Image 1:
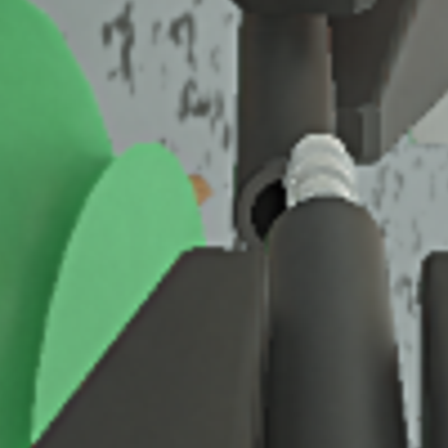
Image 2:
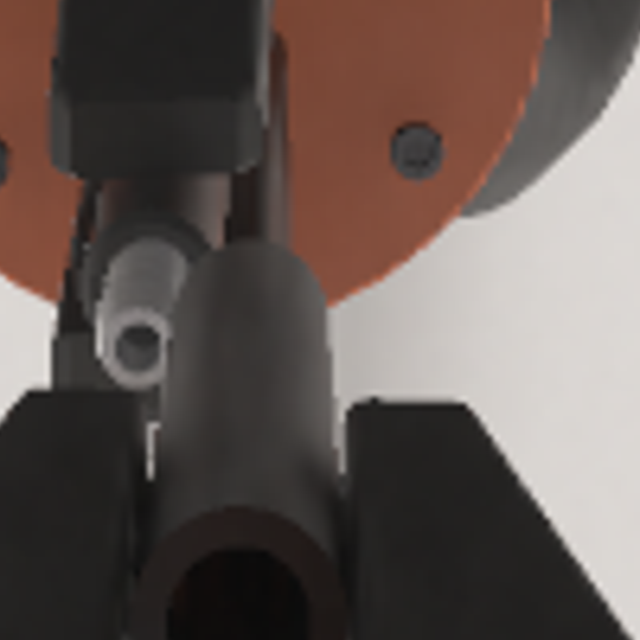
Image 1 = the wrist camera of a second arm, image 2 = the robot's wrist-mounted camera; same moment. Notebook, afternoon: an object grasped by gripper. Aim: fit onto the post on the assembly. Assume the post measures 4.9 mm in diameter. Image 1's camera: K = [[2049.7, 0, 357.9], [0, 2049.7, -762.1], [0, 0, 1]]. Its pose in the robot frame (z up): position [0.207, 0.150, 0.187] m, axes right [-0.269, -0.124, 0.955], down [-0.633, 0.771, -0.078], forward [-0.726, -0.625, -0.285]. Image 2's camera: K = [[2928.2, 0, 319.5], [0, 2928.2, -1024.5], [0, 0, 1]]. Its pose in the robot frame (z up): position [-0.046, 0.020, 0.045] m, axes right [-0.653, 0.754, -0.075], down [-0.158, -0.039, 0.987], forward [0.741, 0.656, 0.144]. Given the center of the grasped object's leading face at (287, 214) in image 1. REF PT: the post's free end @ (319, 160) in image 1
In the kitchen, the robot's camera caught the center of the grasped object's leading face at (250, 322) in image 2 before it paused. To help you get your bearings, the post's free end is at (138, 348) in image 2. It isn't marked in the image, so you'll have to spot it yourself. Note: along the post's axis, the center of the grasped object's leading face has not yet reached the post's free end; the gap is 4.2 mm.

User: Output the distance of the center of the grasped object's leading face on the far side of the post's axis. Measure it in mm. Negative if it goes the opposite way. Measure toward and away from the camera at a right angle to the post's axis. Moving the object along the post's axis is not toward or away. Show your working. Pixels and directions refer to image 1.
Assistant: Image 1: leading end at (287, 214), post at (319, 160)
Image 2: leading end at (250, 322), post at (138, 348)
Let g be the gap along the axis, d the offset away from image 1's camera, and s the offset to the right in image 1
s ≈ -2.5 mm
In image 1 it looks -3.4 mm out along the axis: 0.42 g - 0.91 d - 0.02 s = -3.4
In image 2 it looks 5.3 mm across the axis (right is positive): 0.99 d + 0.14 s = 5.3
Solving: g = 4.2 mm, d = 5.7 mm
Answer: 5.7
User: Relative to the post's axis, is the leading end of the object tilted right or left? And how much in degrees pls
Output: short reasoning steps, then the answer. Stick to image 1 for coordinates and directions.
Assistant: Leading end at (287, 214)
30 mm back along its center line: (283, 47)
If it were straight, that would be at (283, 47)
The difference has a component of 0.0 px left
At about 11.47 px/mm, that's 0.0 / 11.47 = 0.0 mm
Its rear end leans asin(0.0 / 30) = 0° that way
Answer: 0°
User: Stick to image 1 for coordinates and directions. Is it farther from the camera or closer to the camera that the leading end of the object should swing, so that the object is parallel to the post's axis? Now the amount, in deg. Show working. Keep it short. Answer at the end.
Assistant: Leading end at (287, 214)
30 mm back along its center line: (283, 47)
If it were straight, that would be at (283, 47)
The difference has a component of 0.0 px farther from the camera
At about 11.4 px/mm, that's 0.0 / 11.4 = 0.0 mm
Its rear end leans asin(0.0 / 30) = 0° that way
Answer: 0°
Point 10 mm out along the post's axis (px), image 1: (316, 99)
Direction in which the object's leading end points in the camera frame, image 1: [0.05, 0.01, -1.00]
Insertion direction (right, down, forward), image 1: [0.05, 0.01, -1.00]
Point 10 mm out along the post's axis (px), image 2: (128, 404)
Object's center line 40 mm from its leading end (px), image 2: (239, 606)
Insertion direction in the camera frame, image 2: [-0.01, 0.19, 0.98]
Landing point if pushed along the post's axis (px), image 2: (250, 300)
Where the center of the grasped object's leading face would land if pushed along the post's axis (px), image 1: (288, 243)
